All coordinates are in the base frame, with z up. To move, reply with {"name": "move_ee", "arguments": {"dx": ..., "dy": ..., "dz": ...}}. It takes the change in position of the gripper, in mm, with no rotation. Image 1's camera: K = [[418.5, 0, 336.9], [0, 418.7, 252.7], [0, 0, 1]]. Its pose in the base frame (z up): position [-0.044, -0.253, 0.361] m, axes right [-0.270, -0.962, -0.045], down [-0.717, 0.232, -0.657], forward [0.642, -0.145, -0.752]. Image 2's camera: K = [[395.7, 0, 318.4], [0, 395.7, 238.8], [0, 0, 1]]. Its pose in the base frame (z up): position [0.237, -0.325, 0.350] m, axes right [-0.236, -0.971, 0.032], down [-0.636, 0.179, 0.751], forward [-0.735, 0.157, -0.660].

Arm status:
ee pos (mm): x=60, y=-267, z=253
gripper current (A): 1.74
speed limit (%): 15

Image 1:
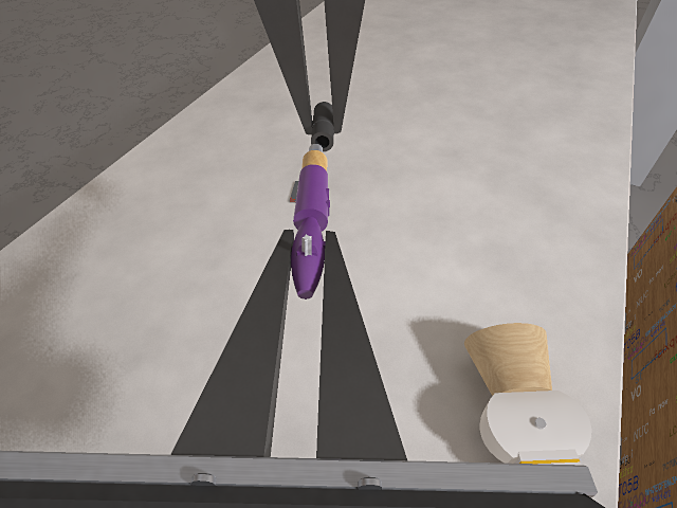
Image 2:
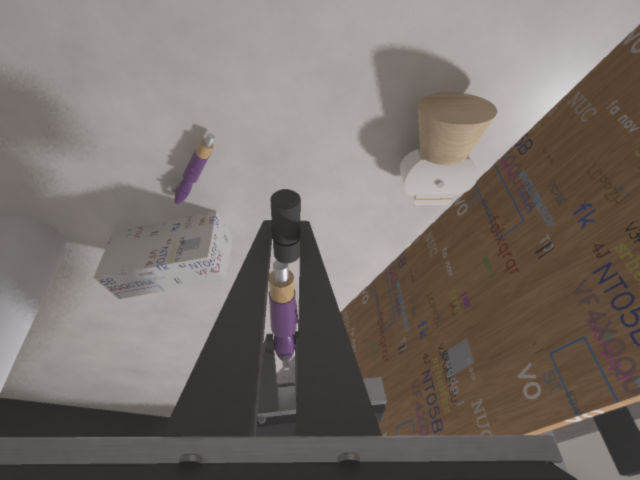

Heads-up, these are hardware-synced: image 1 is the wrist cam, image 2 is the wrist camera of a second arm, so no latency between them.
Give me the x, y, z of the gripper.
x=60, y=-267, z=253
